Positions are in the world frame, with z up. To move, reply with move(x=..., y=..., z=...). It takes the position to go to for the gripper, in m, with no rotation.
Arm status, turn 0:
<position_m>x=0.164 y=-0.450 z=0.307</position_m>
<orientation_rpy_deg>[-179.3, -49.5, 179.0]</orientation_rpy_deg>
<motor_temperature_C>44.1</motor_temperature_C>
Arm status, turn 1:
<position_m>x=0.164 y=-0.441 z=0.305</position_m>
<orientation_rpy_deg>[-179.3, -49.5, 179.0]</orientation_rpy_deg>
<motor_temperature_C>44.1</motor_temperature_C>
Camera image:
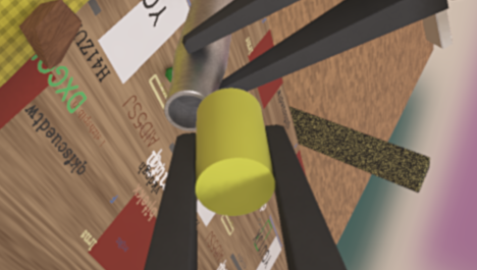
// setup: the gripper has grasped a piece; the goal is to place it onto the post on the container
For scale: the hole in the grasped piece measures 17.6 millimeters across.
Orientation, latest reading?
[-179.3, -49.5, 179.0]

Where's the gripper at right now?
x=0.164 y=-0.441 z=0.305
